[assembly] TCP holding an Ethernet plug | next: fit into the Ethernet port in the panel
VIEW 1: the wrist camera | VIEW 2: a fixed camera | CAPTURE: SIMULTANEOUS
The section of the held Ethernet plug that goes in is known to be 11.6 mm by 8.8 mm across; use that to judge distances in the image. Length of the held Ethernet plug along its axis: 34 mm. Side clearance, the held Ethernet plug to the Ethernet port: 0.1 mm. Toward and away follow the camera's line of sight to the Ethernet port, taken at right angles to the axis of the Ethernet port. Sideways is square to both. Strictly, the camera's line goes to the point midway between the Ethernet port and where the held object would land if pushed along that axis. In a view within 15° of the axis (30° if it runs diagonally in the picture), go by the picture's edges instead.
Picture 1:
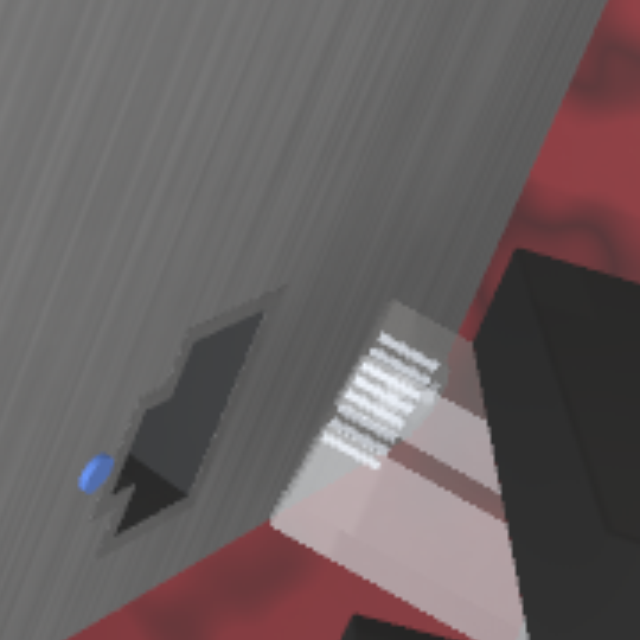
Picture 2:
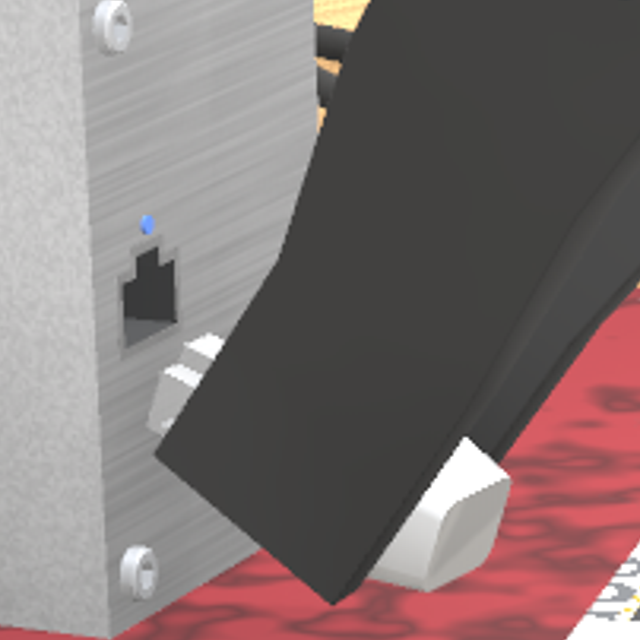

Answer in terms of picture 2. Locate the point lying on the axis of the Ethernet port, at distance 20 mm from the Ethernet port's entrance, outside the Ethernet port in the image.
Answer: (327, 319)

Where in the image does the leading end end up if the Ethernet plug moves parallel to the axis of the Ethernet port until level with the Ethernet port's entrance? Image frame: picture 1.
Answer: (278, 375)

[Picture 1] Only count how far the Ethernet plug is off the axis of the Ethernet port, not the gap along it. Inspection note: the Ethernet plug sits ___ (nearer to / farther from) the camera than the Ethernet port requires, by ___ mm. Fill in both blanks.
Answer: Farther from, 7.1 mm

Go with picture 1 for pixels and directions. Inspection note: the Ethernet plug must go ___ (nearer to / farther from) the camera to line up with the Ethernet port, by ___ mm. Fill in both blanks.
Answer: Nearer to, 7.1 mm

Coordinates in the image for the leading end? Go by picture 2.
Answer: (183, 385)

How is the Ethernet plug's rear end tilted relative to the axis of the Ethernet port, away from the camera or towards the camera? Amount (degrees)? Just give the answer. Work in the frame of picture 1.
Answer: 20° away

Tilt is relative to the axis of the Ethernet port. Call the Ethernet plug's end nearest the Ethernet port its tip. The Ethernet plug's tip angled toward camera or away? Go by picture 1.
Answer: toward

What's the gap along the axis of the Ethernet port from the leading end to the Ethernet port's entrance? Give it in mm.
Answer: 3.4 mm

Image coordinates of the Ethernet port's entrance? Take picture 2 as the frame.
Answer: (149, 303)

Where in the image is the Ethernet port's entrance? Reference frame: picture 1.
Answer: (190, 421)

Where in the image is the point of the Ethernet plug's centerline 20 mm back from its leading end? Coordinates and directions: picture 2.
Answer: (345, 470)

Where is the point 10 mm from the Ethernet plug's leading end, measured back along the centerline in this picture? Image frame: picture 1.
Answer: (496, 502)

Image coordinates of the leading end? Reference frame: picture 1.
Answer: (328, 409)

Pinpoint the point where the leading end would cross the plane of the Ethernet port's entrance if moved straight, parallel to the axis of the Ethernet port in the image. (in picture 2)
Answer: (153, 382)

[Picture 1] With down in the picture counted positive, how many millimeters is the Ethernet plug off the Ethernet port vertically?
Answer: -4.4 mm

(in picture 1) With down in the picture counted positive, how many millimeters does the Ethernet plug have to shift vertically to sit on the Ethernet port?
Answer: 4.4 mm

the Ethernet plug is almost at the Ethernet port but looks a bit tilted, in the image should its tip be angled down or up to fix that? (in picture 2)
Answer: its tip should be angled down.

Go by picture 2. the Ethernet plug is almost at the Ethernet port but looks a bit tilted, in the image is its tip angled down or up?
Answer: its tip is angled up.
